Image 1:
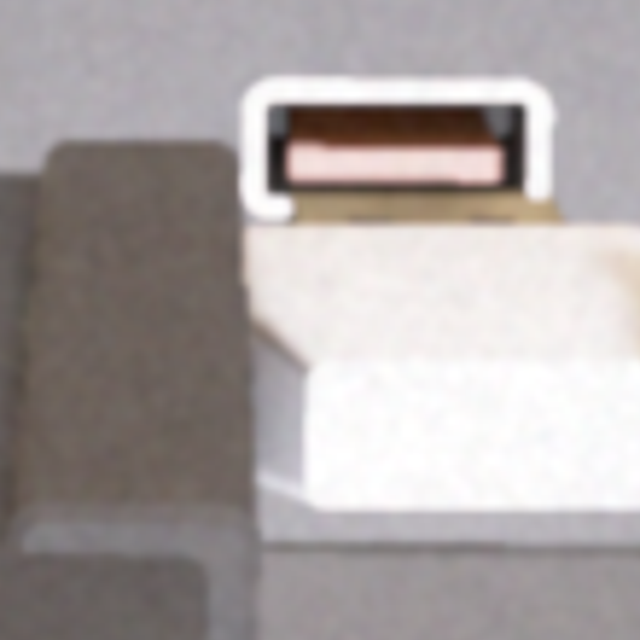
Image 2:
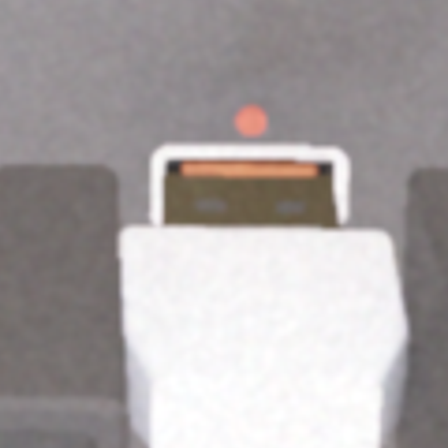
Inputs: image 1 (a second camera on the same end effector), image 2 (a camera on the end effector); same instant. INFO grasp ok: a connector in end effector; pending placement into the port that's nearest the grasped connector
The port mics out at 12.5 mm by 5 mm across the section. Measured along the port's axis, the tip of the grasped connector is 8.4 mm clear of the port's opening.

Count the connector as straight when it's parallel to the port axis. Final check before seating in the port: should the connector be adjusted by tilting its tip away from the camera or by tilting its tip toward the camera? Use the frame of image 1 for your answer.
It should be adjusted by tilting its tip 3° toward the camera.
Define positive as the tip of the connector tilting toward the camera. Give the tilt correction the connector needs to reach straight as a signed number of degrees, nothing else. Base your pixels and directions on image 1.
3
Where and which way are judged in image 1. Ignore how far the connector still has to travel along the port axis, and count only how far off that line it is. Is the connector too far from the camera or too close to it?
Too far from the camera, by 2.1 mm.
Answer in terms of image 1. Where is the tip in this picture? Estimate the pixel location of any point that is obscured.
(420, 243)
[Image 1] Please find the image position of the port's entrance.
(396, 150)
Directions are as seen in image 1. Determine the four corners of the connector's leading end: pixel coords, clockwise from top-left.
(286, 193), (556, 194), (554, 293), (285, 292)
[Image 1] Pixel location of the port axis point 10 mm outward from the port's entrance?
(409, 210)
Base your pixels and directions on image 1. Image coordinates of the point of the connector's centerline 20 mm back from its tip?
(458, 357)
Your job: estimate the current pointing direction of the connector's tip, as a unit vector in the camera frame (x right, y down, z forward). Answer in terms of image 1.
[0.00, -0.19, 0.98]
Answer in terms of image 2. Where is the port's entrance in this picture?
(249, 189)
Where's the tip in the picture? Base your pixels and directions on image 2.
(246, 203)
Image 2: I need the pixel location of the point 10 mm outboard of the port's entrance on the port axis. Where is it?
(256, 239)
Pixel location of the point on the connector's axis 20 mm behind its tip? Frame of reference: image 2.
(257, 331)
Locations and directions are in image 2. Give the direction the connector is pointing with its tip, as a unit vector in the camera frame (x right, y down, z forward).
[0.05, -0.37, 0.93]
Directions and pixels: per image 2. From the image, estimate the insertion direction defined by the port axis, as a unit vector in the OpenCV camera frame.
[0.03, -0.32, 0.95]
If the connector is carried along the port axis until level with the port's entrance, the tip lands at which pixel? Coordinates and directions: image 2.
(241, 162)
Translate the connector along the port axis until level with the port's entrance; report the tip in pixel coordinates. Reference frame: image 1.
(409, 192)
